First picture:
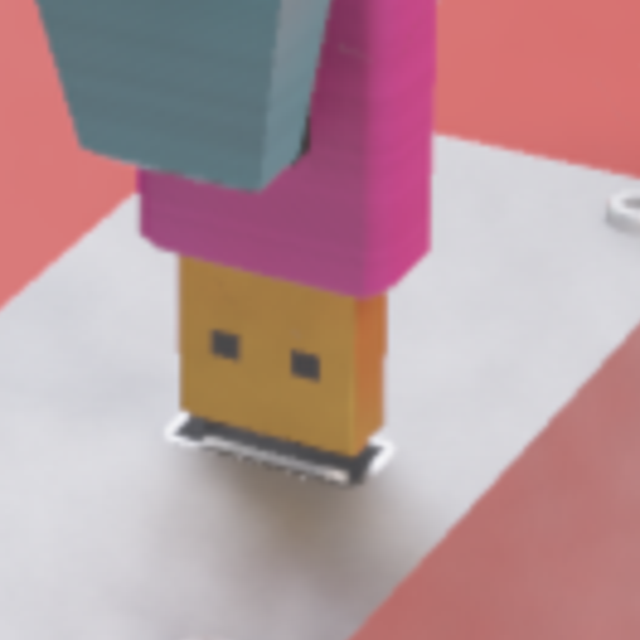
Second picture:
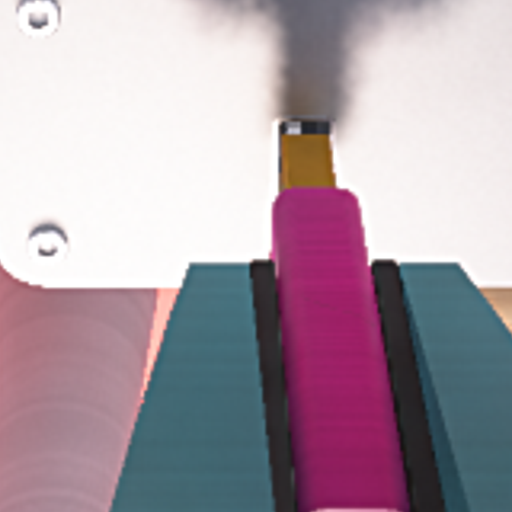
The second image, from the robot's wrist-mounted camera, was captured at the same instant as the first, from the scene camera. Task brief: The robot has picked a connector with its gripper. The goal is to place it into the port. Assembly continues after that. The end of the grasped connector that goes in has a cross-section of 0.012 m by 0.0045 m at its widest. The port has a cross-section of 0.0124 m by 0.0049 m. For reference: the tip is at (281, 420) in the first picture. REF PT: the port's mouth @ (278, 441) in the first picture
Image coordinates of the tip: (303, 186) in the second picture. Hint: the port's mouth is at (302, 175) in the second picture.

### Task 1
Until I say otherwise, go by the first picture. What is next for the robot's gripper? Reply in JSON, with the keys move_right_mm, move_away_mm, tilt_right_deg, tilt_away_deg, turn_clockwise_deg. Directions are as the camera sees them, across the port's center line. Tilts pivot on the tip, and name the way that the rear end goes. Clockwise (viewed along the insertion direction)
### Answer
{"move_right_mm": -0.2, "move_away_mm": 0.1, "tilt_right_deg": 0, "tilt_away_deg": 0, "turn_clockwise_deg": 0}

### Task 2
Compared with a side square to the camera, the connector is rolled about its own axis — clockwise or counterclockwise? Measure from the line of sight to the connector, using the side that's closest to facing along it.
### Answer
clockwise
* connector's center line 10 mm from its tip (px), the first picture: (282, 276)
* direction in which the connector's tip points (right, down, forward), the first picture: [0.06, 0.87, 0.49]
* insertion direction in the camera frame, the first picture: [0.06, 0.87, 0.49]
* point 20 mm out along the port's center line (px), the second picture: (319, 306)
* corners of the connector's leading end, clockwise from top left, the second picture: (282, 133), (330, 133), (324, 237), (278, 237)
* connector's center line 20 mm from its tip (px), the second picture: (318, 320)
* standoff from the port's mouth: 1.6 mm
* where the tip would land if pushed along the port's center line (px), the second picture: (302, 176)
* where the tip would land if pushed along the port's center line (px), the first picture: (280, 442)

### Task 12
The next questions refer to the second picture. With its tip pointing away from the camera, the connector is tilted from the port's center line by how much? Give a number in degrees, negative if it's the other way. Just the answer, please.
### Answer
0.0
